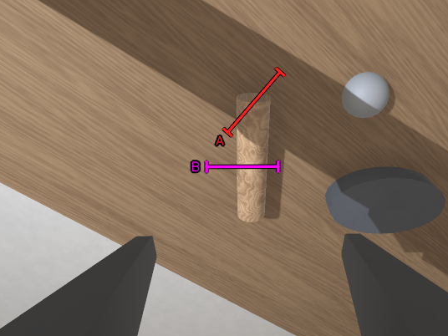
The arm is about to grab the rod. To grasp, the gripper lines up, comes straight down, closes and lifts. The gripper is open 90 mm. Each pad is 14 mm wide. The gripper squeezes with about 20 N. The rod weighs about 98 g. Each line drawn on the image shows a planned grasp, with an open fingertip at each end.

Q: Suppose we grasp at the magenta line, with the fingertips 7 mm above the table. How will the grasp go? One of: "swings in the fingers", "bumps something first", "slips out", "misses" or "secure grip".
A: secure grip
